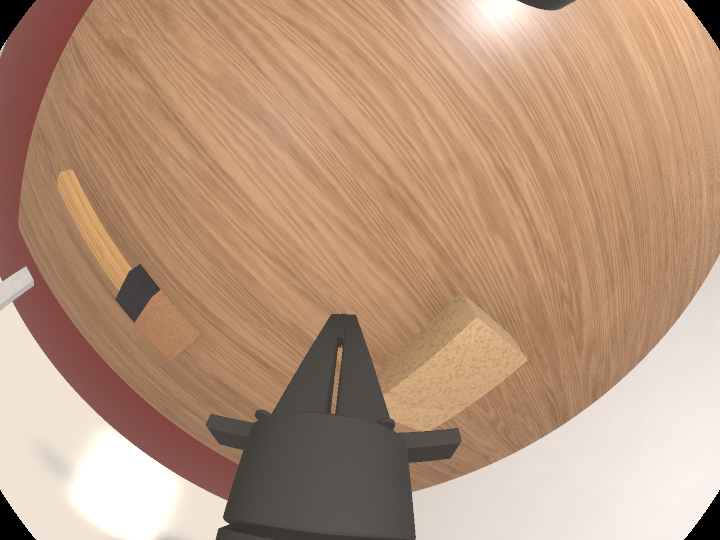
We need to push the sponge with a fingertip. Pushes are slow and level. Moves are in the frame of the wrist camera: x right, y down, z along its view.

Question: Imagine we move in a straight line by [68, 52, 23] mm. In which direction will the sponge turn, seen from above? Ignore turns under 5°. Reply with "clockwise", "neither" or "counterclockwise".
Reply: counterclockwise

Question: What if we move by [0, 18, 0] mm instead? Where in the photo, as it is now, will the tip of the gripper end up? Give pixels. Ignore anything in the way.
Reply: [344, 349]

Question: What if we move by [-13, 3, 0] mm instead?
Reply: [320, 323]
